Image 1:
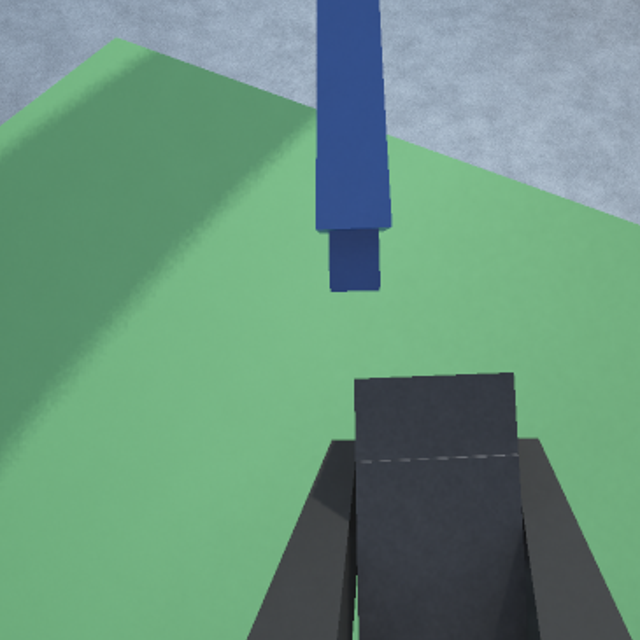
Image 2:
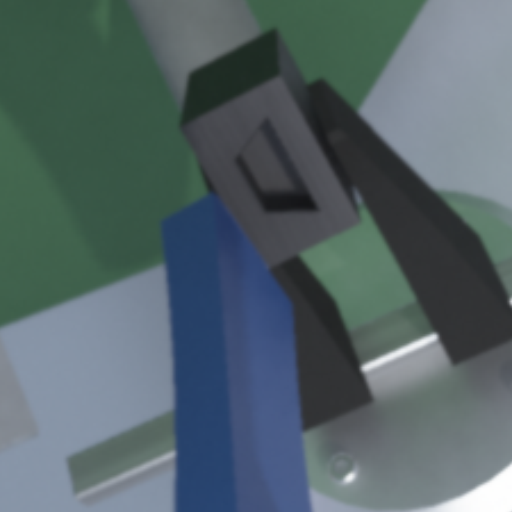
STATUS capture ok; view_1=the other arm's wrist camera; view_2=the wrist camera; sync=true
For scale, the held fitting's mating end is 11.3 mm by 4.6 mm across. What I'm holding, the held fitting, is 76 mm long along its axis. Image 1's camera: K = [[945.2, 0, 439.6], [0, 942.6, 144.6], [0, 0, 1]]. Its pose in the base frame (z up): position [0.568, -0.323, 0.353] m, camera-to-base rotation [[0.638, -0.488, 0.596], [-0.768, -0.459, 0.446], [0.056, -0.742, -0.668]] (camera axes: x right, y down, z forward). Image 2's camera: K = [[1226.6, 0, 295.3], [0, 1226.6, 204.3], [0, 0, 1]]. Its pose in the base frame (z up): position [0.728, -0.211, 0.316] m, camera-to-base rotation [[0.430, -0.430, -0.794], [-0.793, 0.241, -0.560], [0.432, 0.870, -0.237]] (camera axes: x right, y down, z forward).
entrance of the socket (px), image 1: (428, 376)
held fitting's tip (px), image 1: (354, 289)
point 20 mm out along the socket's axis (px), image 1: (421, 171)
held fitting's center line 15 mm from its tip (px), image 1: (350, 134)
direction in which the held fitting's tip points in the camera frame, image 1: [0.03, 0.99, -0.11]
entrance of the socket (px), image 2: (271, 176)
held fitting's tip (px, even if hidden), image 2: (225, 238)
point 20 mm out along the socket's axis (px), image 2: (274, 242)
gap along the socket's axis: 8 mm
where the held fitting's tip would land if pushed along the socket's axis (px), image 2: (227, 211)
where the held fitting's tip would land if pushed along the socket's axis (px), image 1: (355, 378)

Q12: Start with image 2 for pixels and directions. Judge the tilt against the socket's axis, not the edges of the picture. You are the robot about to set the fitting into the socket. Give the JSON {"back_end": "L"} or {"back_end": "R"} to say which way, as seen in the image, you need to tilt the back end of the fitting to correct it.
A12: {"back_end": "L"}

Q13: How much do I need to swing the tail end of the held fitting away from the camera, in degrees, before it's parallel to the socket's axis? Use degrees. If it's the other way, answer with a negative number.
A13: -7

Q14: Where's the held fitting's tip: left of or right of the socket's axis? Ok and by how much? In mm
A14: 5 mm left

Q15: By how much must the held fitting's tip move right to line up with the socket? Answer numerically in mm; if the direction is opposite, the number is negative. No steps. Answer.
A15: 5

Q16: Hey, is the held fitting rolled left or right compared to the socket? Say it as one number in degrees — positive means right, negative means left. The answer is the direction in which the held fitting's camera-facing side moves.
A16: -3

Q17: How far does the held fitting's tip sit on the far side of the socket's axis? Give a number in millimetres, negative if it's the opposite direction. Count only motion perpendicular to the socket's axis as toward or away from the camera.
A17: 5

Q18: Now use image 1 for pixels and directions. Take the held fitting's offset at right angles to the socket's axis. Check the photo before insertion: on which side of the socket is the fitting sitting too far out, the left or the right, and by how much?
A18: The left, 7 mm
